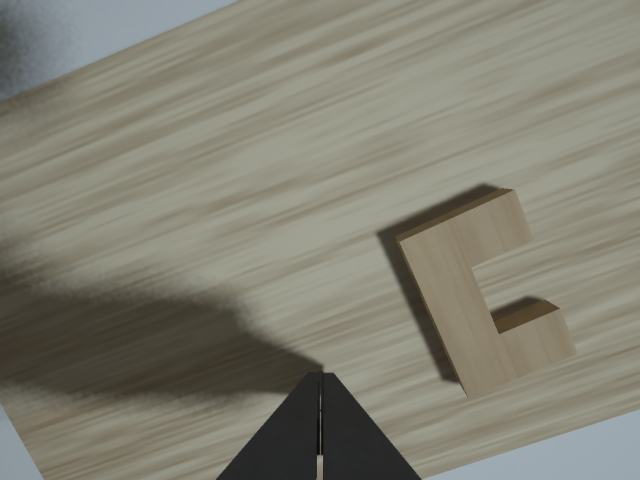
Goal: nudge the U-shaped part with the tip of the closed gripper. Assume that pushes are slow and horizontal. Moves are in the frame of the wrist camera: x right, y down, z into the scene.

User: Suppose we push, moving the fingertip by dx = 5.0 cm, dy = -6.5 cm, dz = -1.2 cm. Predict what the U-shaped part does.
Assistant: It slides, and turns clockwise by about 30° (seen from above).
